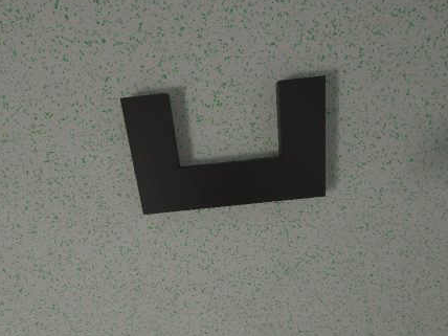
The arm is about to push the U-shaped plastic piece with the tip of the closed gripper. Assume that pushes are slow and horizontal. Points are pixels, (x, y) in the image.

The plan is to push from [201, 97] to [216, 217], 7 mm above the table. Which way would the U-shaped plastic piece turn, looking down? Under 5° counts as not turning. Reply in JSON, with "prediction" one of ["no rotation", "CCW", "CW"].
{"prediction": "CCW"}
